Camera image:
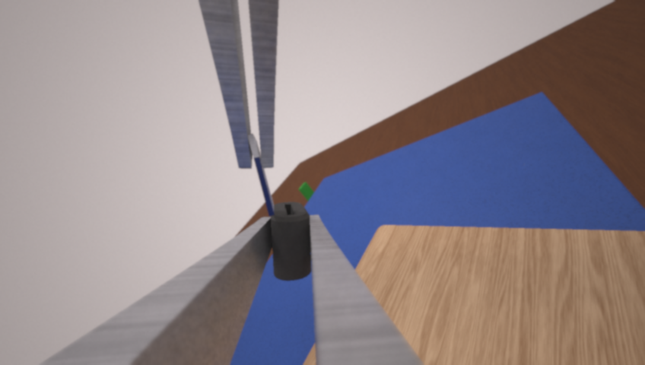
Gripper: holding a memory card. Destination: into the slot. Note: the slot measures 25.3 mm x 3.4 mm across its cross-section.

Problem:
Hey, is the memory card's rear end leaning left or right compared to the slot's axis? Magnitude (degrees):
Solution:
left, 12°

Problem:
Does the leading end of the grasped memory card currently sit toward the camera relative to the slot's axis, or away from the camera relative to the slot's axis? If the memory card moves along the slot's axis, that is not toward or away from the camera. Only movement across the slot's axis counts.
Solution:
toward

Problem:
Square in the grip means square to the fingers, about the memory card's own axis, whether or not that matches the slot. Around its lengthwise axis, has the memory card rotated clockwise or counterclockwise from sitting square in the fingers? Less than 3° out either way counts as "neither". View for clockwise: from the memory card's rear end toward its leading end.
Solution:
neither
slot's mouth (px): (289, 208)
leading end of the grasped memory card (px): (271, 210)
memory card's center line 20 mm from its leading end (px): (260, 165)
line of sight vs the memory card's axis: 79°
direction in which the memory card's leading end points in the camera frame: [0.22, 0.97, 0.12]
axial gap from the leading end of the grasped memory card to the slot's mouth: 3.3 mm
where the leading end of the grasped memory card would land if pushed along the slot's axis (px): (272, 217)
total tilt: 12°
